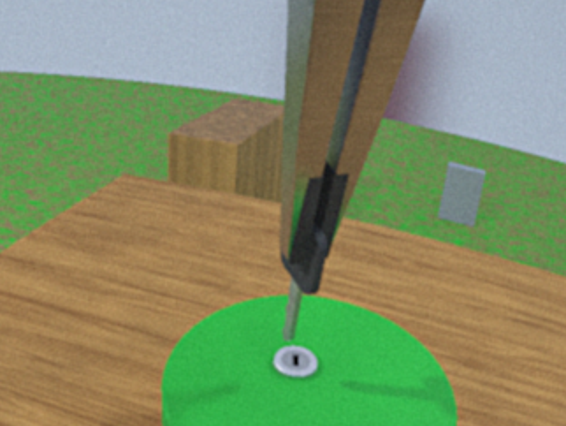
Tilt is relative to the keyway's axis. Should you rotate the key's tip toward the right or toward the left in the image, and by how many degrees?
Toward the right, 2°
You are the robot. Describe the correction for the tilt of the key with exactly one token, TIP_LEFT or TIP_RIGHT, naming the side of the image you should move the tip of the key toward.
TIP_RIGHT
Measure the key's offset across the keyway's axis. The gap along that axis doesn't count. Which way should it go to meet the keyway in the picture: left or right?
Right
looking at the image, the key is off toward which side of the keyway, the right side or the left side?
the left side
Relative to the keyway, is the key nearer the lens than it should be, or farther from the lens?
Nearer
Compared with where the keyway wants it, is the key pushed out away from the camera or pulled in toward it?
Pulled in
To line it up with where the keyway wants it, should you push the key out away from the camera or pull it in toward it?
Push out
